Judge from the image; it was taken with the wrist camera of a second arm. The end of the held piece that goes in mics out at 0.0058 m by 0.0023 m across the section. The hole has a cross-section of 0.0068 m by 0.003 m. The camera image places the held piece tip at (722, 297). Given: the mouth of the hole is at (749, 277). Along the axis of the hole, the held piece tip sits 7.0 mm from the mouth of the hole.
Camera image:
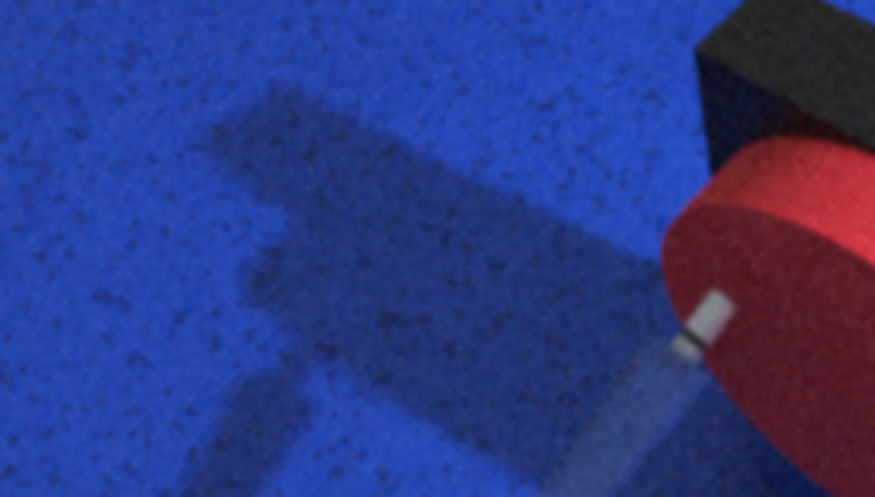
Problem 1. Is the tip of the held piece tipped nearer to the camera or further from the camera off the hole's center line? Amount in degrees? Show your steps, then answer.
If it were straight, the held piece would be seen about 67° from end-on
It's seen about 84° from end-on
Its rear end leans 84 - 67 = 17° further from the camera, so its tip points nearer to the camera
So: Nearer, 17°
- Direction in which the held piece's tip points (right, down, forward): [0.60, -0.75, 0.26]
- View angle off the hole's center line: 66°
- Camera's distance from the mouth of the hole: 26.2 cm
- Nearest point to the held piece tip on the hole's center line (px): (725, 304)
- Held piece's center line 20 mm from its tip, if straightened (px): (649, 377)
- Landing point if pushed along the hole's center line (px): (747, 270)
